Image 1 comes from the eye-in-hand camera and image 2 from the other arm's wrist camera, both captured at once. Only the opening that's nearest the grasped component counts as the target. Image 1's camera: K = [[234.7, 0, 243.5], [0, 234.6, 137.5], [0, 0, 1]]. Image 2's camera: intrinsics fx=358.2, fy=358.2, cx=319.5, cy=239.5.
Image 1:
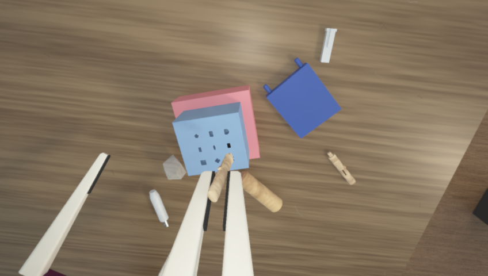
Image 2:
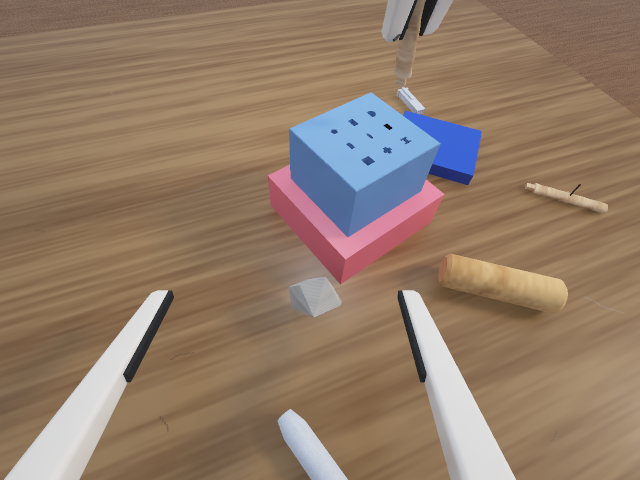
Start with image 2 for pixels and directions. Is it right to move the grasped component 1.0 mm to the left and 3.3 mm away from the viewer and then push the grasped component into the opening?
Not yet. That move goes the wrong way. Tilt the grasped component's tail end 4° to the right and 5° away from the viewer, pivoting on its tip. Turn it 16° clockwise, as seen from its tail end. Move the grasped component 1.0 mm to the left and 3.3 mm toward the viewer. Then slide it straight in.

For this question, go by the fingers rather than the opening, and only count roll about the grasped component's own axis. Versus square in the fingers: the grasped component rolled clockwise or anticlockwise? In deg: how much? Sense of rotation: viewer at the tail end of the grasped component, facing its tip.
Can't tell exactly from this view: somewhere between 8° clockwise and 38° anticlockwise. I'd look again from closer, or from another side.
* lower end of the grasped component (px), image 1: x=230, y=155
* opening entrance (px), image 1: x=228, y=145
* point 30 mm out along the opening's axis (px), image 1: x=224, y=164
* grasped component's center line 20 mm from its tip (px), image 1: x=224, y=169
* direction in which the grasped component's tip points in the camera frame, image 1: [0.15, -0.39, 0.91]
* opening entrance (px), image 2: x=388, y=126
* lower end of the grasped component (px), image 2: x=400, y=84
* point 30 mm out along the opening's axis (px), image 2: x=403, y=65
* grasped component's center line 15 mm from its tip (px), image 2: x=406, y=50
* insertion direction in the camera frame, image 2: [-0.05, 0.56, 0.82]
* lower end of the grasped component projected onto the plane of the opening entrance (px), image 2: x=391, y=122
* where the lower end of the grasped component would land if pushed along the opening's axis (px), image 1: x=232, y=143
